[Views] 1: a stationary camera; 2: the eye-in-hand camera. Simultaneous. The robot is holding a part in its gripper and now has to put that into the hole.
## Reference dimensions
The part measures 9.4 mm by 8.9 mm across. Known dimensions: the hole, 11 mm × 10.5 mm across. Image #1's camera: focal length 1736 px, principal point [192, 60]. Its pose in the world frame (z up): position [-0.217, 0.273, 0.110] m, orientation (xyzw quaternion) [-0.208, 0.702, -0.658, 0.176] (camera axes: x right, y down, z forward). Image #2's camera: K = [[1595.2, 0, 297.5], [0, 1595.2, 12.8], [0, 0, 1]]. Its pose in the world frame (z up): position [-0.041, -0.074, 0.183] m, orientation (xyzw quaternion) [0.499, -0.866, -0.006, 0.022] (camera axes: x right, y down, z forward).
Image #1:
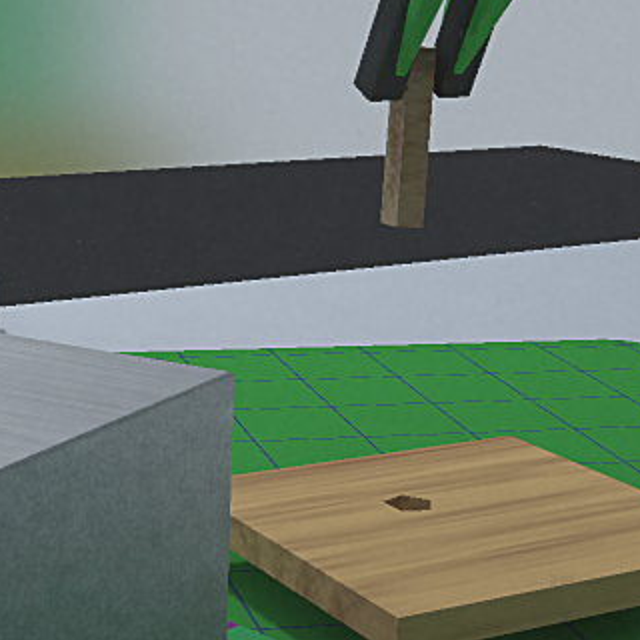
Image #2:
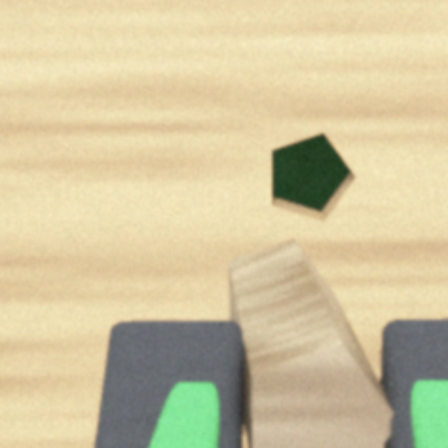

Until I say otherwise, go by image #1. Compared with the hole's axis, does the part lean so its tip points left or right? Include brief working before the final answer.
Tip at [403, 224]
30 mm back along its center line: [414, 83]
If it were straight, that would be at [408, 83]
The difference has a component of 5.5 px right
At about 4.78 px/mm, that's 5.5 / 4.78 = 1.2 mm
Its back end leans asin(1.2 / 30) = 2° that way, so its tip points left
So: Left

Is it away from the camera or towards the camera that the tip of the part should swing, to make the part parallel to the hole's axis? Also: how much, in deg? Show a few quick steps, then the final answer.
If it were straight, the part would be seen about 81° from end-on
It's seen about 83° from end-on
Its back end leans 83 - 81 = 2° away from the camera, so its tip points towards the camera
So: 2 degrees away

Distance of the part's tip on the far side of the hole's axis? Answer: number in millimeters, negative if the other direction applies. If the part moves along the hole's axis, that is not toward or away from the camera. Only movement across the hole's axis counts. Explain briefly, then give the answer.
Tip at [403, 224], hole at [409, 503]
Gap along the axis ≈ 61.5 mm
Pushed straight in, it lands at [393, 508]
Its miss has a component of 6.2 px towards the camera
Scale that way ≈ 1.49 px/mm
Offset = 6.2 / 1.49 = 4.2 mm
So: -4.2
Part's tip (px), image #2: [276, 294]
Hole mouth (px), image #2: [309, 177]
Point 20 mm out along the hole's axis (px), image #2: [316, 202]
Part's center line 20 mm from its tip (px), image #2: [294, 351]
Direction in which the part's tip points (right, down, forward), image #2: [-0.08, -0.03, 1.00]
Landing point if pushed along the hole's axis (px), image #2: [267, 189]
